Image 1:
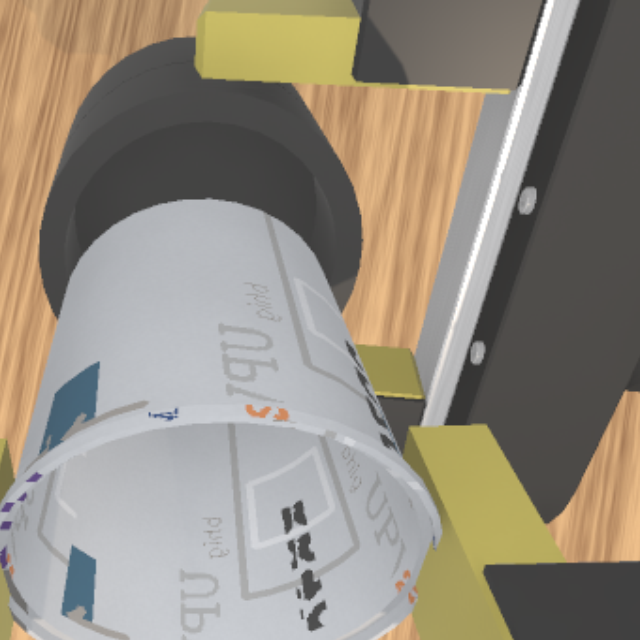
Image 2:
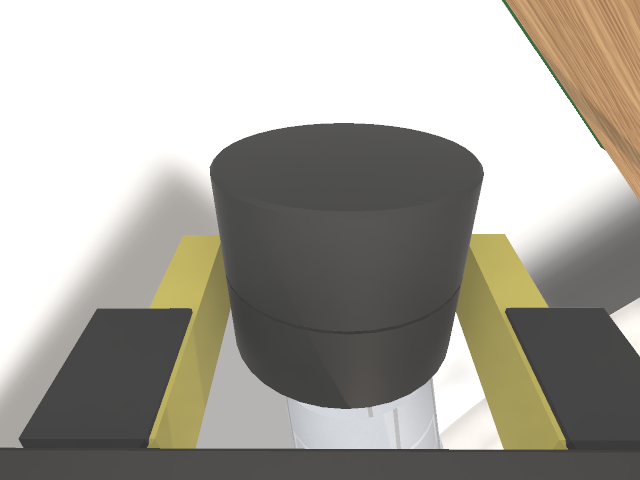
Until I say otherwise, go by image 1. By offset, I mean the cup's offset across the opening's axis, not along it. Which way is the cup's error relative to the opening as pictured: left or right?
Left
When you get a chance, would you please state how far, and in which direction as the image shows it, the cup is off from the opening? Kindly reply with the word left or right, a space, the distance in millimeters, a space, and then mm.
left 2.0 mm
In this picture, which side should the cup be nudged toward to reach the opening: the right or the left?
It should be nudged toward the right.
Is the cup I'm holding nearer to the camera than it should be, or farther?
It's farther than it should be.
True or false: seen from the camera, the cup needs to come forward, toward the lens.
True
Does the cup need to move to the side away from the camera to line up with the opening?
No
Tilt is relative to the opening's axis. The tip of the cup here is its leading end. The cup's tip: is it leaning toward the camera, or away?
toward
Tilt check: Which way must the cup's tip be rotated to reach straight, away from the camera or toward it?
The tip must be rotated 8° away from the camera.
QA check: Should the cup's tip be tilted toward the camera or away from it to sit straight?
The tip should be tilted 8° away from the camera.
